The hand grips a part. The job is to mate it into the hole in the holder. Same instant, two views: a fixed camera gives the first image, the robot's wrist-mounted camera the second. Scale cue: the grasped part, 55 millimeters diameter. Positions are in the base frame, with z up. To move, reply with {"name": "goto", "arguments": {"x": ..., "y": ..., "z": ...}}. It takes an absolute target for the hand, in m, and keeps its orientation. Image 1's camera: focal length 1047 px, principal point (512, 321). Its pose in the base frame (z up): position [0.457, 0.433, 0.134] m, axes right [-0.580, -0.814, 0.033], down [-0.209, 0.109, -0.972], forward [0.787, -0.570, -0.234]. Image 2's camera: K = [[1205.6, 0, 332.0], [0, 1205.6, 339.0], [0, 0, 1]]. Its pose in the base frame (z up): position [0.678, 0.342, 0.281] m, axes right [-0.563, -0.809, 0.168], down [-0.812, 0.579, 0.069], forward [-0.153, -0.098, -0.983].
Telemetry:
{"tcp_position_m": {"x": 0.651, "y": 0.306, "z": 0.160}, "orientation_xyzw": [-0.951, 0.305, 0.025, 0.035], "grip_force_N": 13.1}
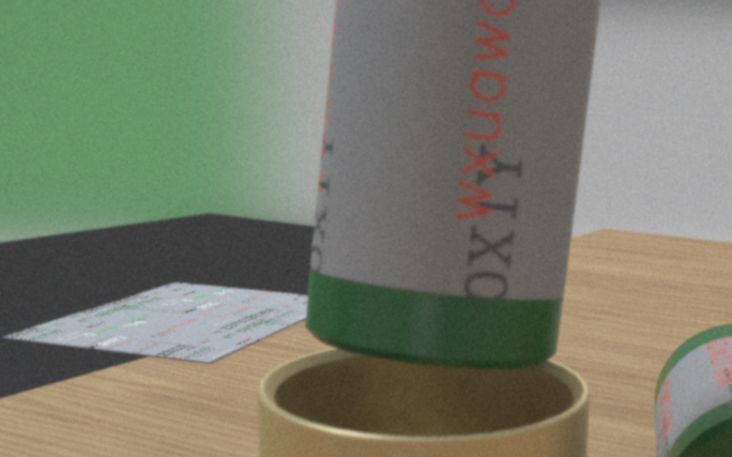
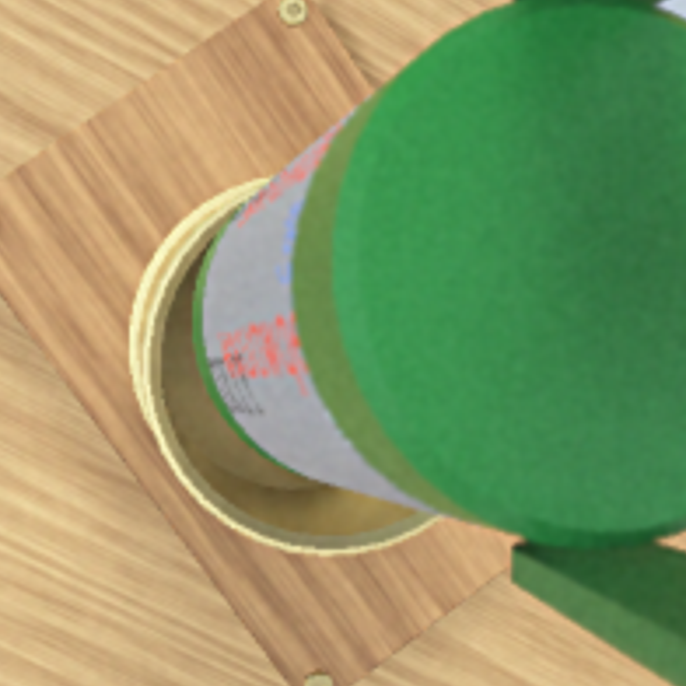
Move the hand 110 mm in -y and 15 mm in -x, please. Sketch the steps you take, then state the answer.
Now at {"x": 0.651, "y": 0.306, "z": 0.160}
Move by {"x": -0.015, "y": -0.110, "z": 0.000}
x: 0.651 - 0.015 = 0.636
y: 0.306 - 0.110 = 0.196
z: 0.160 + 0.000 = 0.160
So: {"name": "goto", "arguments": {"x": 0.636, "y": 0.196, "z": 0.160}}
